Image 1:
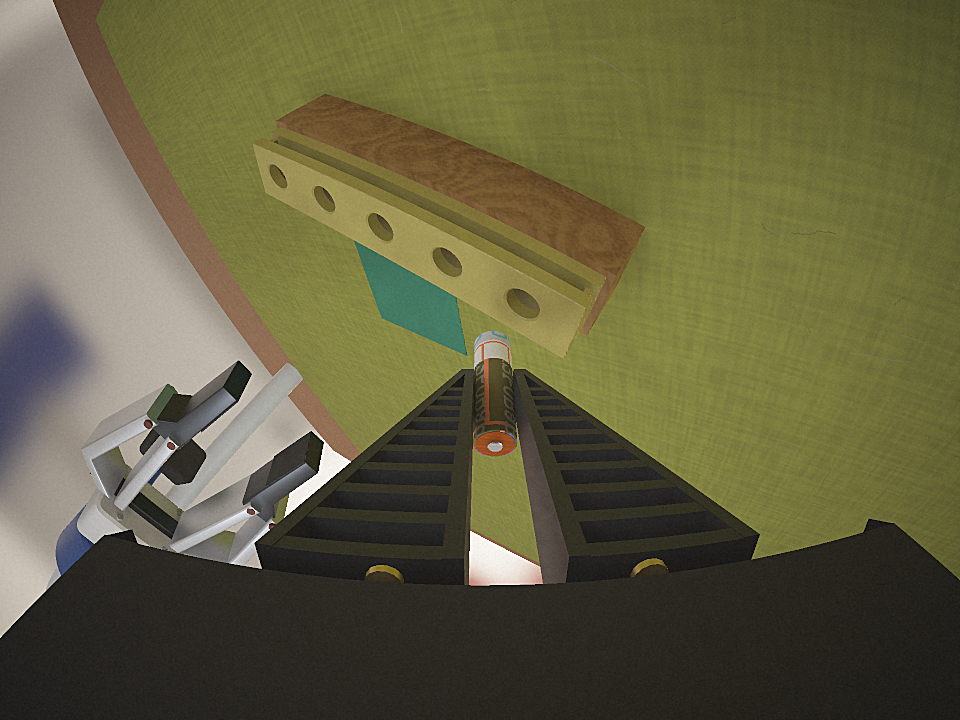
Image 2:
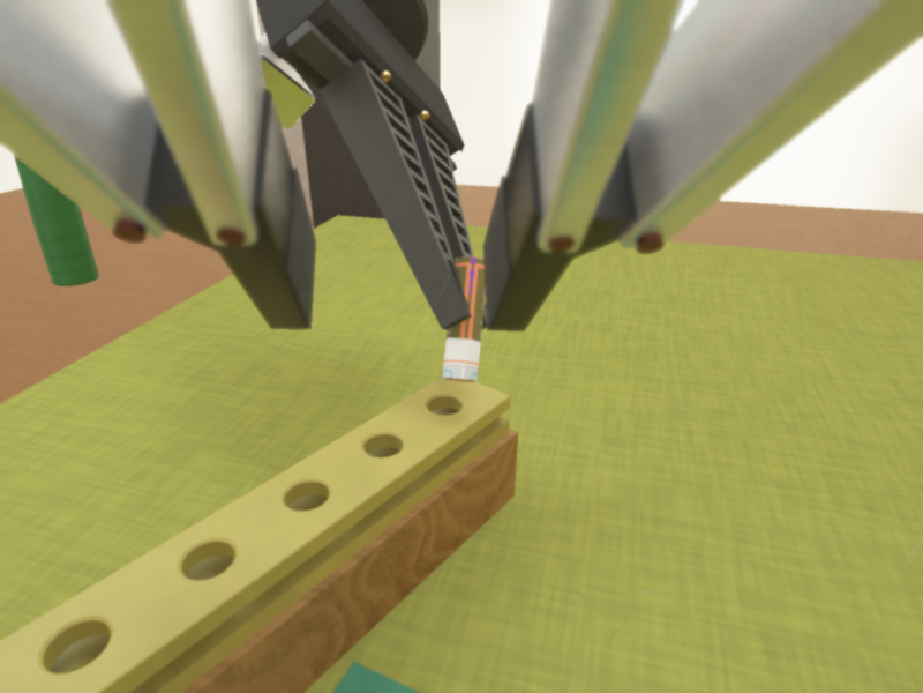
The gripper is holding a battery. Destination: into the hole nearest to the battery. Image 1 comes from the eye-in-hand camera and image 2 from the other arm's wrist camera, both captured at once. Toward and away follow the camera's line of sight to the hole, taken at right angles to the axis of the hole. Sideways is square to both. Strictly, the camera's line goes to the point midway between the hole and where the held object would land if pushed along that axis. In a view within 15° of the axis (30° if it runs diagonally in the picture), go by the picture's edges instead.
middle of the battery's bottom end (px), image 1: (492, 344)
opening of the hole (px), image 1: (521, 305)
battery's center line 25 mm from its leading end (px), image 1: (493, 388)
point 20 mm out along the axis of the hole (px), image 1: (495, 338)
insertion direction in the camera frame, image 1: [0.54, -0.69, 0.48]
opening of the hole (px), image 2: (444, 404)
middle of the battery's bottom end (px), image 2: (459, 380)
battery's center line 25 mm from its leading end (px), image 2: (465, 320)
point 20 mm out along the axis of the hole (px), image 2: (444, 363)
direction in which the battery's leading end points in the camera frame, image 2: [-0.10, 0.99, -0.11]
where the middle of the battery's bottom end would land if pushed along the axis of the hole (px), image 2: (459, 414)
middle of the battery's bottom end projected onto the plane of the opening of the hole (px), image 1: (513, 317)
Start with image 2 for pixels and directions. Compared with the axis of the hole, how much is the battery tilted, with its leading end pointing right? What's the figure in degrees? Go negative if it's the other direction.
-6
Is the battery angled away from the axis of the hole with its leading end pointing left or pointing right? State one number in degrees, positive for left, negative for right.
6
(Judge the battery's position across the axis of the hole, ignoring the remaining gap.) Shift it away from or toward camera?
Away
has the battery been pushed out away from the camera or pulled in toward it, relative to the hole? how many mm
pulled in toward the camera, 8.0 mm
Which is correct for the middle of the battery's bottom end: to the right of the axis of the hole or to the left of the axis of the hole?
right
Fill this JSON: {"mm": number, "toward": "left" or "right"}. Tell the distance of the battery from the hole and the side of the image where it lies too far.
{"mm": 6.3, "toward": "right"}
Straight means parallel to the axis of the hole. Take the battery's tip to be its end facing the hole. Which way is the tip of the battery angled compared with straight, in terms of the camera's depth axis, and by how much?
Toward the camera, 34°
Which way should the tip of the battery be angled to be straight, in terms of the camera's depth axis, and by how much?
Away from the camera, 34°
